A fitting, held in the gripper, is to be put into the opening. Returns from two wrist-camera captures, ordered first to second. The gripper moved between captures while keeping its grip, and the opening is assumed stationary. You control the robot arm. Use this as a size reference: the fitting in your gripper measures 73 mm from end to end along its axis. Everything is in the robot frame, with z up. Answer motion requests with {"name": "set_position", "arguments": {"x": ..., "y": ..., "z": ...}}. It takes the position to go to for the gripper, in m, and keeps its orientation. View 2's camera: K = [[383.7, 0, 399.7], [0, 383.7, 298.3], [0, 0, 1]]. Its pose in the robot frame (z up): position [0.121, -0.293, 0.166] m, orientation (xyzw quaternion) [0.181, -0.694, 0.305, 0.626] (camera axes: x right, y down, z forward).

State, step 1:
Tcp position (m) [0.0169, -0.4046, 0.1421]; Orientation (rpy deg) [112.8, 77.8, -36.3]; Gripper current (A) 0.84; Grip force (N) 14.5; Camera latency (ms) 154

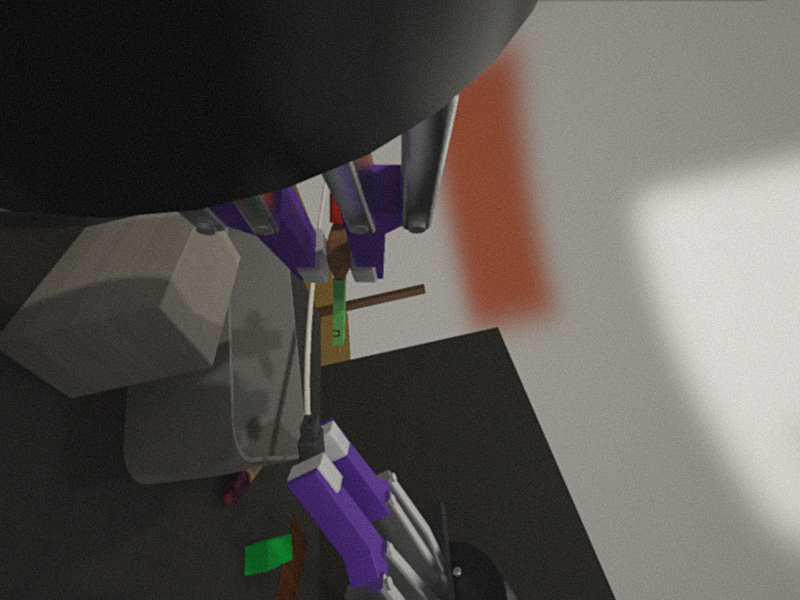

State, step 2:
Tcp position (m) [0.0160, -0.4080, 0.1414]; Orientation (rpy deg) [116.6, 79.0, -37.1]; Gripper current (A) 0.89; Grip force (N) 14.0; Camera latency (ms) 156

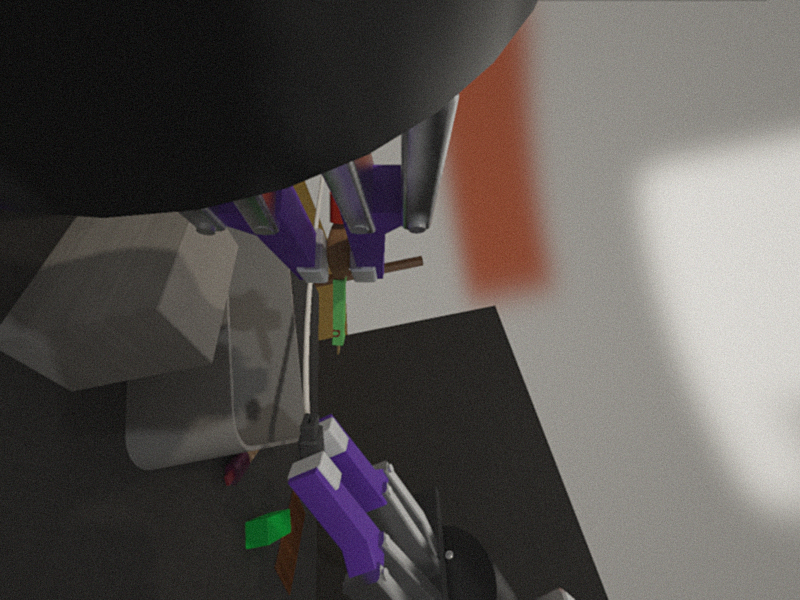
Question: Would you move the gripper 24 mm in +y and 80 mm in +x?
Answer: {"name": "set_position", "arguments": {"x": 0.0960, "y": -0.3840, "z": 0.1414}}

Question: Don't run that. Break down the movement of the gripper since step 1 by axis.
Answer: [-0.0009, -0.0034, -0.0007]

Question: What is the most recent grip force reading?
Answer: 14.0 N
